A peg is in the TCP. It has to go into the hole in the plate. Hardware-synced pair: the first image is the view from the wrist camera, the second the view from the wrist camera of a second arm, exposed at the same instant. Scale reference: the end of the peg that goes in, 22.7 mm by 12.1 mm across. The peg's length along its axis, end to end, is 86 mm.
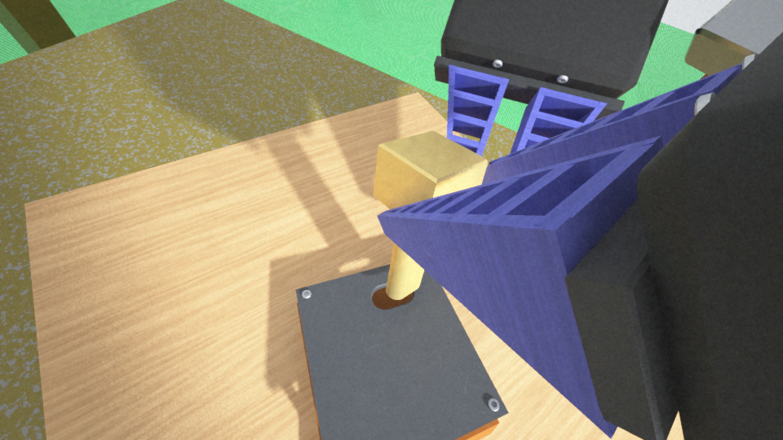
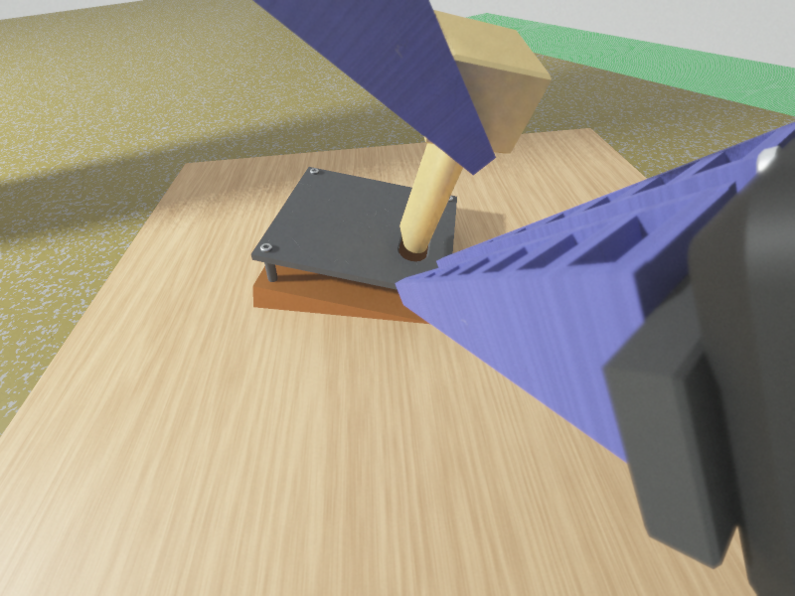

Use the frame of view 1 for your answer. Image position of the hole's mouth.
(392, 294)

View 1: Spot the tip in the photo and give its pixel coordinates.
(403, 286)

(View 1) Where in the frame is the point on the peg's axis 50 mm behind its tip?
(418, 220)

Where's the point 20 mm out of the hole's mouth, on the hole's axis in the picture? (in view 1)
(396, 277)

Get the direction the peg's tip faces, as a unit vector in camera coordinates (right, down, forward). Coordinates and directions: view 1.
[-0.12, 0.77, 0.63]

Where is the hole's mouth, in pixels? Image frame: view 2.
(414, 244)

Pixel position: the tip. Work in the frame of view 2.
(413, 235)

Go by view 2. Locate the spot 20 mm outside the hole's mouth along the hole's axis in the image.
(421, 212)

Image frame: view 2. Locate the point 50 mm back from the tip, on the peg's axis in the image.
(448, 146)

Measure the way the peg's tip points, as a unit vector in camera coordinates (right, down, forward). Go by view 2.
[-0.23, 0.55, 0.81]

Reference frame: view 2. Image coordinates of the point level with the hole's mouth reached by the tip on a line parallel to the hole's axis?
(410, 249)

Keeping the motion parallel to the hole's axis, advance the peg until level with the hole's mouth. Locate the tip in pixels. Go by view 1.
(401, 294)

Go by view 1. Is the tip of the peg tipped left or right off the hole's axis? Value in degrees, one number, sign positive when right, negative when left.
-1

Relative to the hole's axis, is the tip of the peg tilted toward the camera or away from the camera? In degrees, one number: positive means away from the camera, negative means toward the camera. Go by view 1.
-9

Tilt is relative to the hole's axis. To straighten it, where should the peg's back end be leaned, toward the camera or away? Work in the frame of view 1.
It should be leaned toward the camera.

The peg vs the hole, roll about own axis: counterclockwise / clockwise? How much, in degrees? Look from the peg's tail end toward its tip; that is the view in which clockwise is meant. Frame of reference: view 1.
Counterclockwise, 19°

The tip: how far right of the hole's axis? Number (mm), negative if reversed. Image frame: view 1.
5

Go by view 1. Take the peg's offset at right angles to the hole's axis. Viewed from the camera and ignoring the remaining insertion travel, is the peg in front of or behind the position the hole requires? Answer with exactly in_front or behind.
behind

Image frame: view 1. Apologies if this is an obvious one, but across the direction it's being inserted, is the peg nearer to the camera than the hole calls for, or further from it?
further
